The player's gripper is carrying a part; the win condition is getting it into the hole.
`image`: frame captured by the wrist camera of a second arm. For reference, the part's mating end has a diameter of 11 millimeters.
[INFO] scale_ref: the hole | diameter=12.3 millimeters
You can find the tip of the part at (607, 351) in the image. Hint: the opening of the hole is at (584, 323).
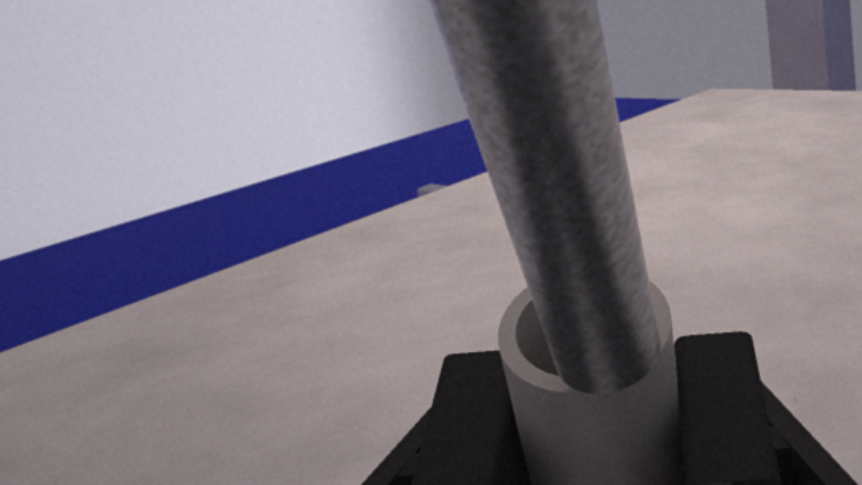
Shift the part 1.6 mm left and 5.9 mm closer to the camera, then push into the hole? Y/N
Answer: No. That move goes the wrong way. Swing the part's back end 5 degrees right and 2 degrees closer to the camera, pivoting on its tip. Move the part 1.6 mm left and 5.9 mm farther from the camera. Then slide it straight in.
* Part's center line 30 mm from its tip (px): (519, 19)
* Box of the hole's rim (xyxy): [515, 276, 653, 377]
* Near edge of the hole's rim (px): (591, 375)
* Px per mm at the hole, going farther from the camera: 8.0
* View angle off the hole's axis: 46 degrees
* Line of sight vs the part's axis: 47 degrees
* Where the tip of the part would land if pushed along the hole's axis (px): (610, 370)
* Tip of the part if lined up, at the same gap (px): (581, 305)
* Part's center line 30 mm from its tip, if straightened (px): (558, 19)
